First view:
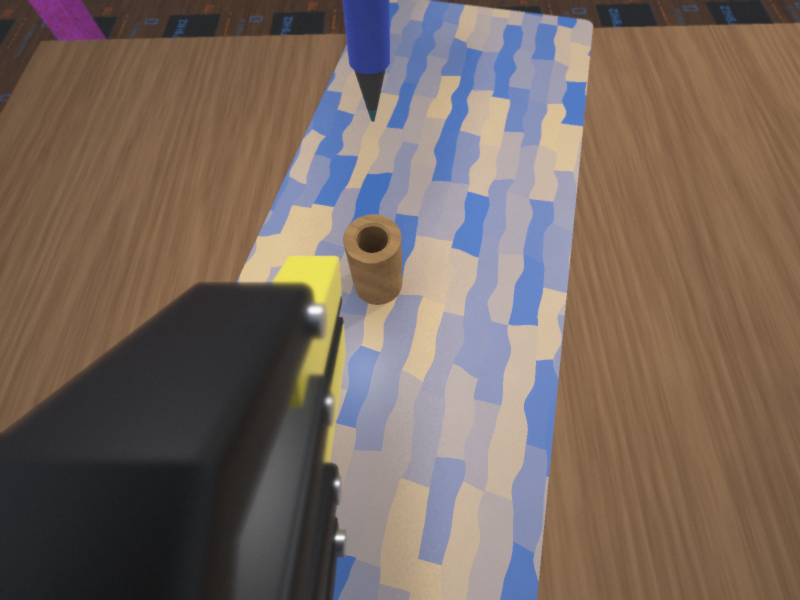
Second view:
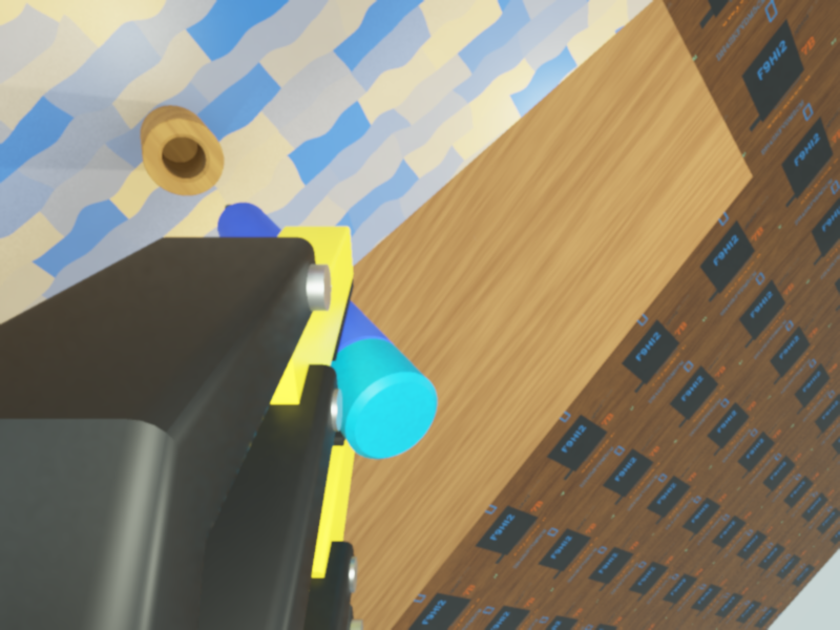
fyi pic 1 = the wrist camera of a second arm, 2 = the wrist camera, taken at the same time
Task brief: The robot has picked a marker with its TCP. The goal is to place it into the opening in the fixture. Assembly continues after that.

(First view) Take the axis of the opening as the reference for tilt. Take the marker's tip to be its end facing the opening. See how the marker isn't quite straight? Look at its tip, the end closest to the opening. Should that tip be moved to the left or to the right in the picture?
Right
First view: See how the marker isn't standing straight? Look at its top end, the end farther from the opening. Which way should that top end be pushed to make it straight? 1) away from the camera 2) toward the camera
2
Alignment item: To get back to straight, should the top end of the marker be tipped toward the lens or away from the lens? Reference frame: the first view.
The top end should be tipped 2.0° toward the lens.
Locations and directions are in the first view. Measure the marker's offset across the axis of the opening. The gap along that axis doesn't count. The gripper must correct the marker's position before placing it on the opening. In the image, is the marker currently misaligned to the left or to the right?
To the right
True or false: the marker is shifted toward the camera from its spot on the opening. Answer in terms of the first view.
False
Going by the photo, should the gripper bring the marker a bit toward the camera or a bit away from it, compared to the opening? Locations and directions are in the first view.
A bit toward the camera, 2.7 mm.
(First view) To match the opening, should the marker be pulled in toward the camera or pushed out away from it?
Pulled in
